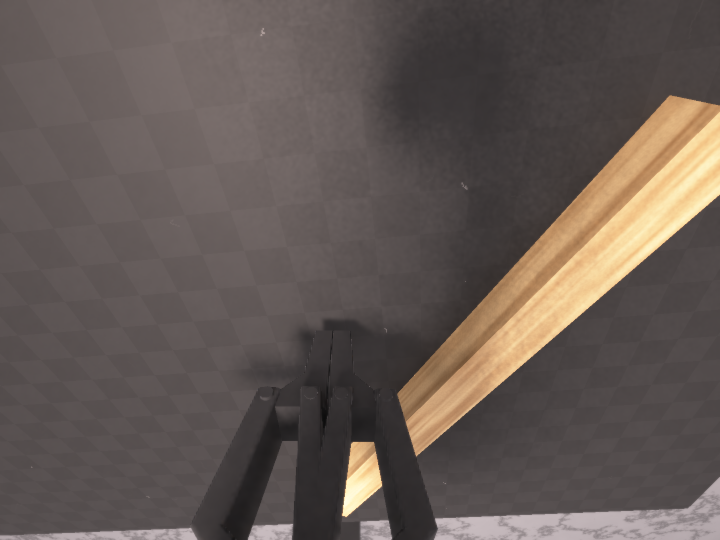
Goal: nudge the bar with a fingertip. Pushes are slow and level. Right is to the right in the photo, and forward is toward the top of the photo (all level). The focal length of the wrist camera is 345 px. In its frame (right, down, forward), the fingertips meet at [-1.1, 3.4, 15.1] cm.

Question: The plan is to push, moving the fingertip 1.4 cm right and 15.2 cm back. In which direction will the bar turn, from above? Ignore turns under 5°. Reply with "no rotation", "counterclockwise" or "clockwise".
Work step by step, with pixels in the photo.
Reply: The push goes from [333, 348] to [363, 501].
In the photo, it goes mostly down.
The center of mass is at [446, 386].
The push's line passes left of the center of mass.
Pushing down, left of the center of mass, turns it counterclockwise.
Answer: counterclockwise

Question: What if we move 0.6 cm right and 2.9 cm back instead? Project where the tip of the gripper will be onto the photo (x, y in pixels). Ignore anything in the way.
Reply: [349, 390]

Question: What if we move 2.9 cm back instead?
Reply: [336, 390]
